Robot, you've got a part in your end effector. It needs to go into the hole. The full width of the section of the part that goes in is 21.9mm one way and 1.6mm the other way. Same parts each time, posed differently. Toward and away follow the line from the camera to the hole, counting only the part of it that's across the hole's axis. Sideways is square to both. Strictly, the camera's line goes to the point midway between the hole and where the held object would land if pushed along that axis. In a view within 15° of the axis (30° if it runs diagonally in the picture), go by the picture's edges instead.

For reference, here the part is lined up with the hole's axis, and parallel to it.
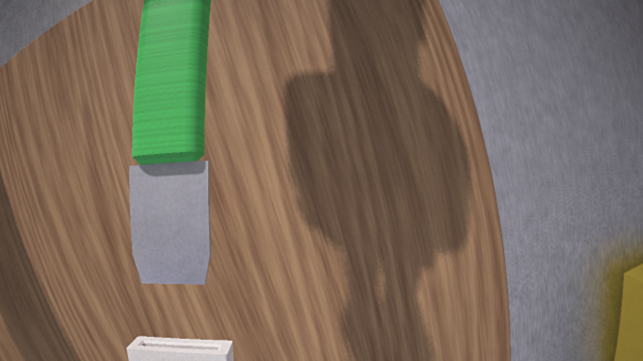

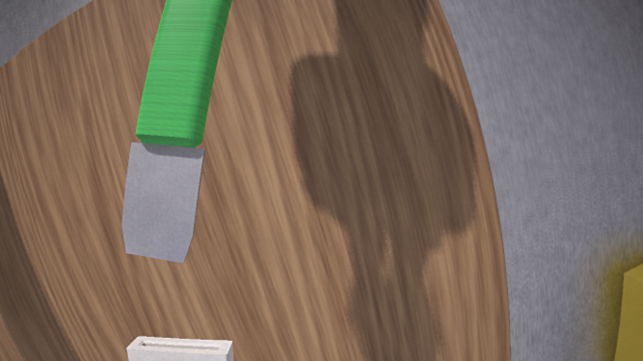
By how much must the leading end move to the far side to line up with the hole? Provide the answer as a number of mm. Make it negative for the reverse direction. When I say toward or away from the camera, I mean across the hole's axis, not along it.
-8.2
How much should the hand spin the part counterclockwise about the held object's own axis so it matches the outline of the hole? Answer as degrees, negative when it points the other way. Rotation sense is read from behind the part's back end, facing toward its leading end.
0
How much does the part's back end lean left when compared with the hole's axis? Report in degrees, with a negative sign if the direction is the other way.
-8
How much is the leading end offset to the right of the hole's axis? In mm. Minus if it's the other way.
-4.6

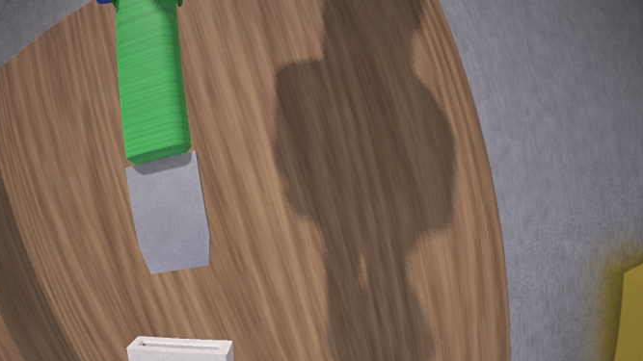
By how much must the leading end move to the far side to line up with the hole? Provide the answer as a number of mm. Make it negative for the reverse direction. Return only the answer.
-6.8
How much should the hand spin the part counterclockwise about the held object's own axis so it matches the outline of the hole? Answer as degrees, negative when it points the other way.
1
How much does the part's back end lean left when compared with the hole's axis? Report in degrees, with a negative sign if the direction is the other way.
8
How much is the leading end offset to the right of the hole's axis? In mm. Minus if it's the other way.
2.2

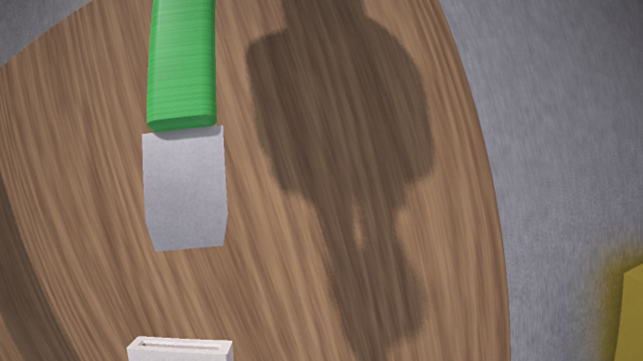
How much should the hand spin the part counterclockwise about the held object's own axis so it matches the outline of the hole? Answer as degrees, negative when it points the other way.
-8
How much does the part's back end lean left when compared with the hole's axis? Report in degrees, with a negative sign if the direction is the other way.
2
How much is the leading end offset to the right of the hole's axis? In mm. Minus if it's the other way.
4.9

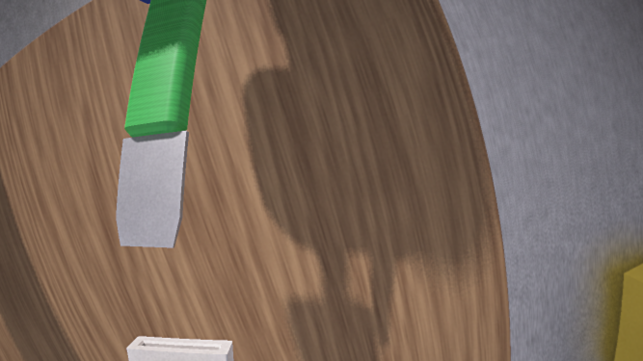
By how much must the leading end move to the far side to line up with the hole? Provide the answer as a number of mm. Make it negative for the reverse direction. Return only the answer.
-6.1
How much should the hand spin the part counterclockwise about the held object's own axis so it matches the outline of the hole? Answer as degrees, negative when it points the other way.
11
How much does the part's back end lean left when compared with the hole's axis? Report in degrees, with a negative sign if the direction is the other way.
-5
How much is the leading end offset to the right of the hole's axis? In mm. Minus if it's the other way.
-6.6

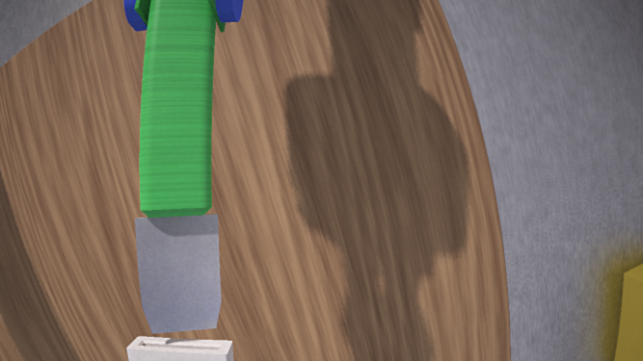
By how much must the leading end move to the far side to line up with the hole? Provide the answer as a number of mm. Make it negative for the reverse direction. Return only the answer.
-0.4
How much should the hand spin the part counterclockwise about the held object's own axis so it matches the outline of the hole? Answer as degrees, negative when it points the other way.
-19
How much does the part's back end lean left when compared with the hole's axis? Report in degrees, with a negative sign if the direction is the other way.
0
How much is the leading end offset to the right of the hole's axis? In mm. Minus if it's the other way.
2.0
